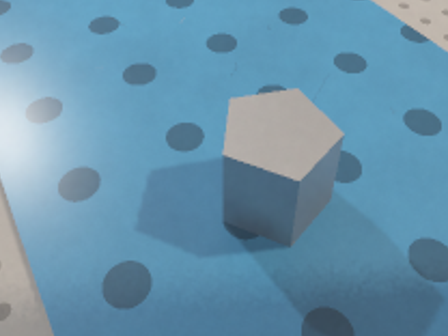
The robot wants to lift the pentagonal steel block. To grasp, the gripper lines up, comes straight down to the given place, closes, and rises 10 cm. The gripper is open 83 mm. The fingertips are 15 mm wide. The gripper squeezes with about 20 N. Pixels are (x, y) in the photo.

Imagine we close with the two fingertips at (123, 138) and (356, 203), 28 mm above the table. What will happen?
It's held firmly, and lifts cleanly.
